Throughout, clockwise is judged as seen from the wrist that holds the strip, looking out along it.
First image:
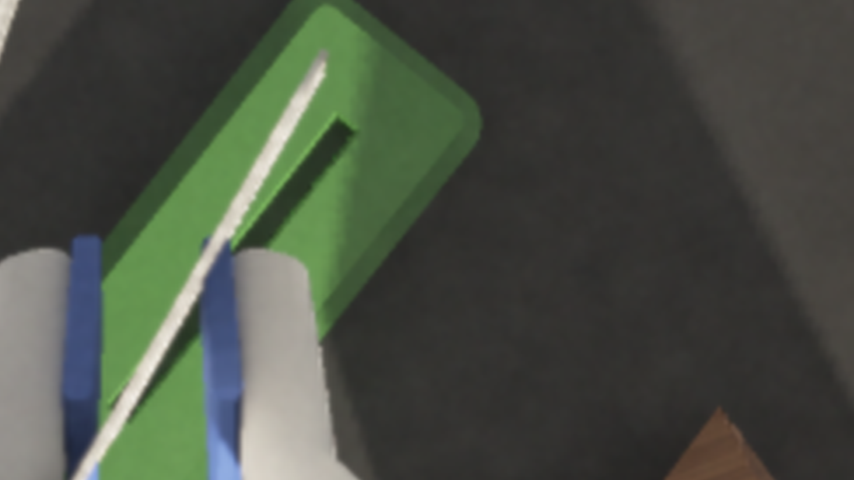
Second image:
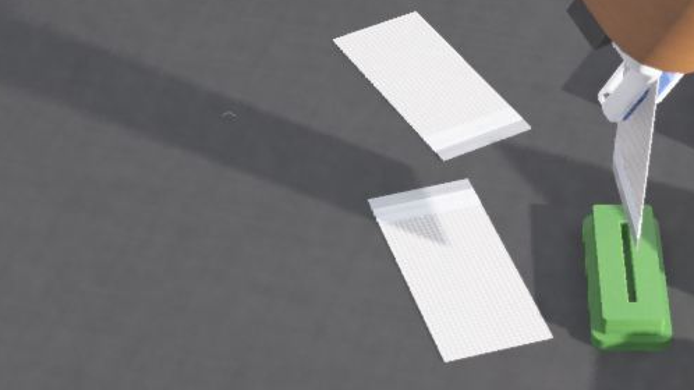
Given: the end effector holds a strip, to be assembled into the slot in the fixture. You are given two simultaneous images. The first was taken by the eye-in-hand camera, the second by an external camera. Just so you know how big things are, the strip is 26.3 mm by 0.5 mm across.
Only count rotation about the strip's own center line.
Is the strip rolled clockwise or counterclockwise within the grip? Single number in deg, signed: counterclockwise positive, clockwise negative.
-30

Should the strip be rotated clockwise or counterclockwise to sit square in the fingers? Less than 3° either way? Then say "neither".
Counterclockwise
